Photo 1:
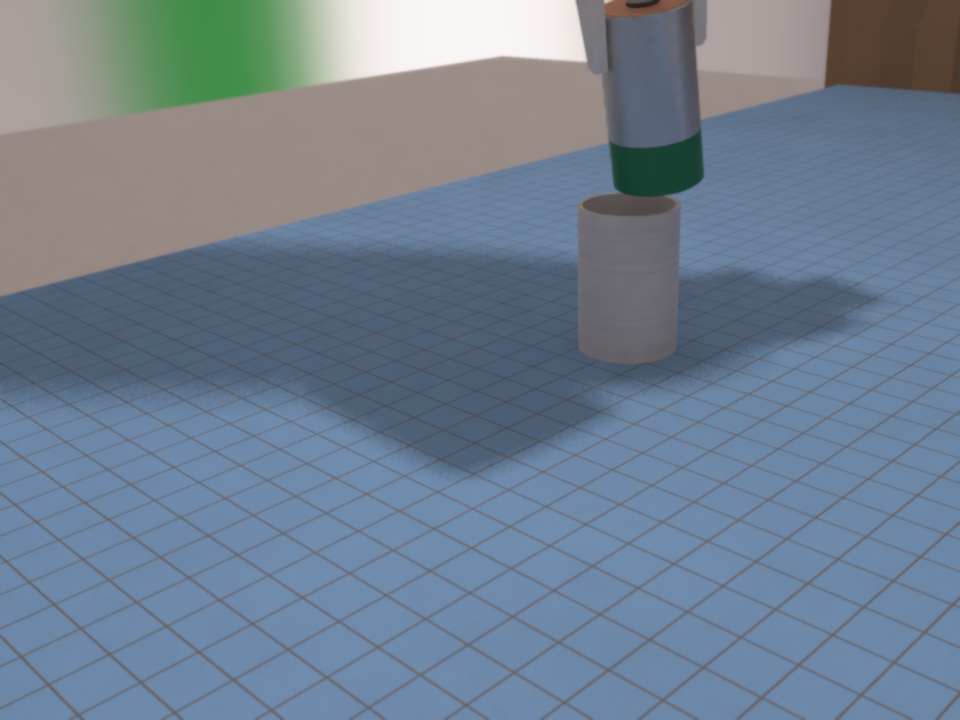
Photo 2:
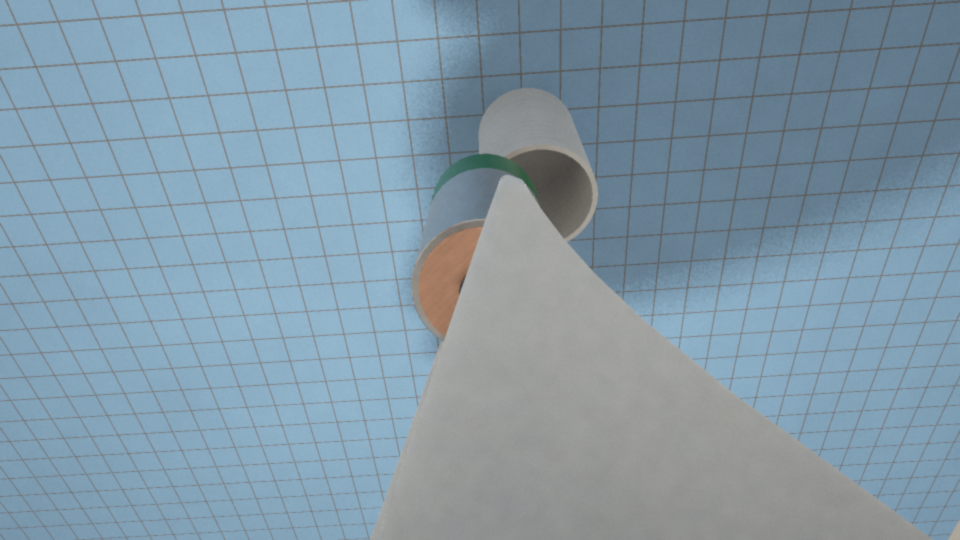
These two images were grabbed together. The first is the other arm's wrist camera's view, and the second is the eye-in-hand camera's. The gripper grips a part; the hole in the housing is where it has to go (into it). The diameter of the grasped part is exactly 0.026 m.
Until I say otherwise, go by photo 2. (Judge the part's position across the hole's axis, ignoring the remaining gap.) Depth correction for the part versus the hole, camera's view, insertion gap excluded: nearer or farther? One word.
farther
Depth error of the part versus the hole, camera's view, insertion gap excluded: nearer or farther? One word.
nearer
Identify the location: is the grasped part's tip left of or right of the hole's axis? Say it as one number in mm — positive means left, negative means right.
14
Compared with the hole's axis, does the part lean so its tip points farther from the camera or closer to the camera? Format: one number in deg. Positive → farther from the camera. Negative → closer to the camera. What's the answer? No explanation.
10.4
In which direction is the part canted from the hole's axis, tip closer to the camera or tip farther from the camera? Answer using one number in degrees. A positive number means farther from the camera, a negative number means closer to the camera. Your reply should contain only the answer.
10.4
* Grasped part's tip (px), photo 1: (658,180)
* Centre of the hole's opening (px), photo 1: (628,204)
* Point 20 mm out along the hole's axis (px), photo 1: (629,138)
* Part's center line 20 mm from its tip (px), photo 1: (652,112)
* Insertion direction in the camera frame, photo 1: [0.04, 0.93, 0.37]
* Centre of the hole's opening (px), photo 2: (539,199)
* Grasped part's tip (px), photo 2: (484,205)
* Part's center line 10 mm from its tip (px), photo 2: (484,218)
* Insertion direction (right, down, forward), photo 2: [-0.02, -0.55, 0.83]
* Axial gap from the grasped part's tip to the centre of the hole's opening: 10 mm
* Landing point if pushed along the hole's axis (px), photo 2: (484,187)
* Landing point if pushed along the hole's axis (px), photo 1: (657,214)
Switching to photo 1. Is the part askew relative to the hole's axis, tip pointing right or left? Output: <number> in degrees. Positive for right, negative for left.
6.0
